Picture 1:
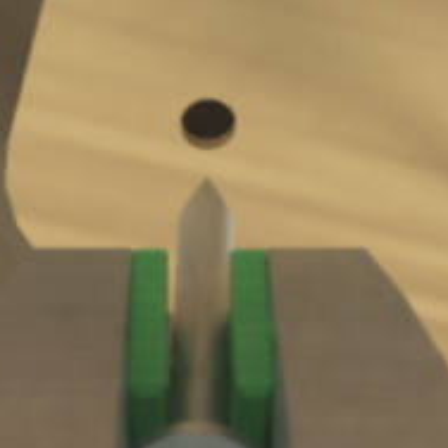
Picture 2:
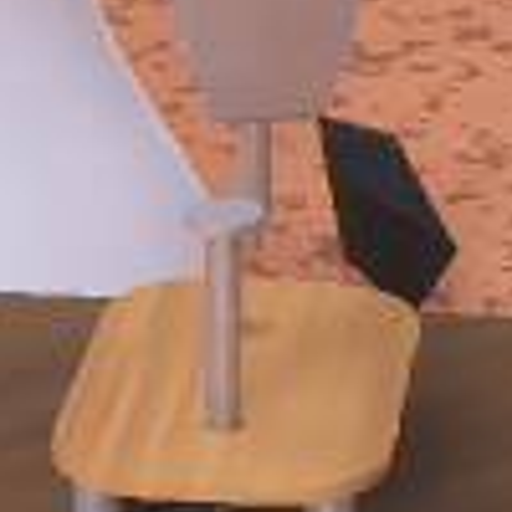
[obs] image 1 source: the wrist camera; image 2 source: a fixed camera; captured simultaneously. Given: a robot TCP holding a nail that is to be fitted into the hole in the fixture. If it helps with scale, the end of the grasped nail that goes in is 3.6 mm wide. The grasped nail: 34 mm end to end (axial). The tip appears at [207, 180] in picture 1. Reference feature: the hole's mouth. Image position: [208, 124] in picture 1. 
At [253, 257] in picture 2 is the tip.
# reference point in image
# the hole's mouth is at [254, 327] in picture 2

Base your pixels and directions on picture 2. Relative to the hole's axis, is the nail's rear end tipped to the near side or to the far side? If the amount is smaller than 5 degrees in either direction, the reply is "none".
none
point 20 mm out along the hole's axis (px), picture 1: [209, 271]
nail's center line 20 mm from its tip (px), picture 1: [201, 342]
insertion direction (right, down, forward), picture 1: [0.00, -0.60, 0.80]
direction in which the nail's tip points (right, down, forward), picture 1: [0.03, -0.60, 0.80]
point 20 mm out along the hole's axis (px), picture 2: [255, 150]
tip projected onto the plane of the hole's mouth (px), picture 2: [252, 327]
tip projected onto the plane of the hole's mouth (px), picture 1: [206, 126]
